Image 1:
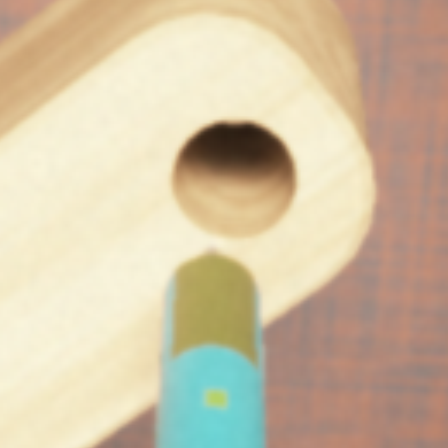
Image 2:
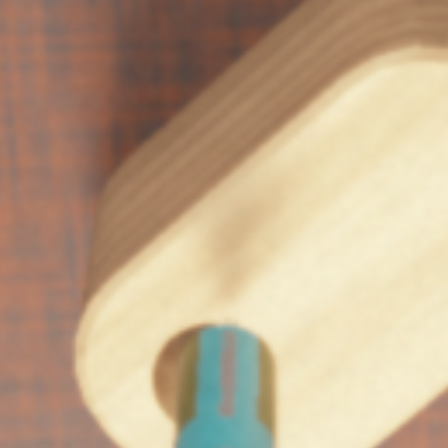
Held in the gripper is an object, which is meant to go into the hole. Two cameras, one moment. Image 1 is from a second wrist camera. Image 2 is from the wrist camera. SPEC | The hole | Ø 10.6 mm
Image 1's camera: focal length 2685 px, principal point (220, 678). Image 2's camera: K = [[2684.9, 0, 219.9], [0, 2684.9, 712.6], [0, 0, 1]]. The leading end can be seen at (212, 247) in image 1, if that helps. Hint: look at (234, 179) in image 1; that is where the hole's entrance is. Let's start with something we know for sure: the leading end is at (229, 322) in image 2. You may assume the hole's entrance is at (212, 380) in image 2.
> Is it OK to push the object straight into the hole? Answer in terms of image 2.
Not yet. Shift the object 1.3 mm left and 5.7 mm to the far side. Then slide it straight in.
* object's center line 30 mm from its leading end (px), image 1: (210, 403)
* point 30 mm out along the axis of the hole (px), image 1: (234, 324)
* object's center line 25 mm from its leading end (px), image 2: (225, 440)
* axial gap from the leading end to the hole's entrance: 1.0 mm
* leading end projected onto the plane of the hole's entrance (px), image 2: (229, 317)
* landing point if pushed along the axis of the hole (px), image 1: (212, 242)
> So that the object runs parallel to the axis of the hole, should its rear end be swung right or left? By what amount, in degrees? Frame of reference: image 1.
0 degrees
